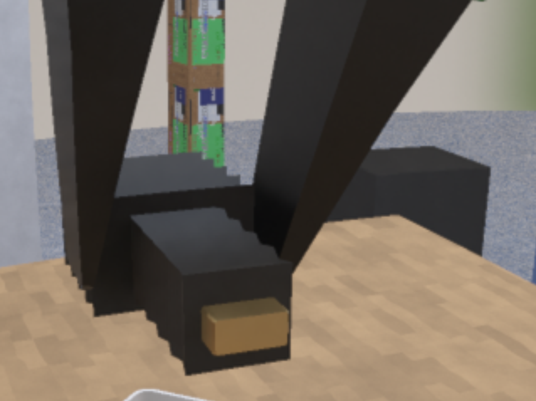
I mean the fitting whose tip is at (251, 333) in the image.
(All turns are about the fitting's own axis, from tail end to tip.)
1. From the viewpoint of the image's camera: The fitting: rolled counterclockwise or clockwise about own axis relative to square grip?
Counterclockwise

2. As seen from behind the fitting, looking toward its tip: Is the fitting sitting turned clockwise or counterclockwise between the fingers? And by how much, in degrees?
Clockwise, 13 degrees
